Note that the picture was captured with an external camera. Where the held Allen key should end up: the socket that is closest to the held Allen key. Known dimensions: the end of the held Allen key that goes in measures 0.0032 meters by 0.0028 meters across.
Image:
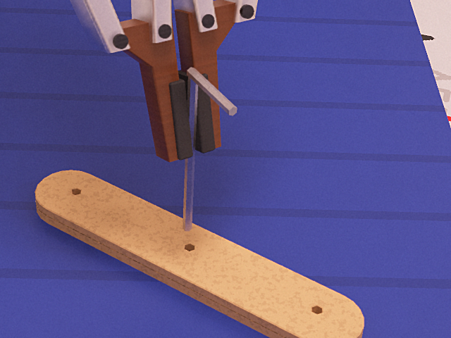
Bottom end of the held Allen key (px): [187, 228]
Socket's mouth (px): [189, 247]
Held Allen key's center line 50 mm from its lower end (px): [191, 113]
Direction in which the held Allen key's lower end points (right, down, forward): [-0.05, 0.78, 0.62]
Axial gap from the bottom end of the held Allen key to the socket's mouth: 10 mm
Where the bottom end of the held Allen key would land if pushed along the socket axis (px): [186, 250]

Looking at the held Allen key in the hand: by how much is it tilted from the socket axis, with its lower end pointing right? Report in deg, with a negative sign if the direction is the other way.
0

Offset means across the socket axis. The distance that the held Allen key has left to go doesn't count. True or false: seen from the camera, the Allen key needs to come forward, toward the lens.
False

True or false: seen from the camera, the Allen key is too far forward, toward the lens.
True

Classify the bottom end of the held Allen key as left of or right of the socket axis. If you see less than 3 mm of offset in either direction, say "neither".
neither

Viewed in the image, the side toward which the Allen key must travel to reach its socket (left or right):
Right
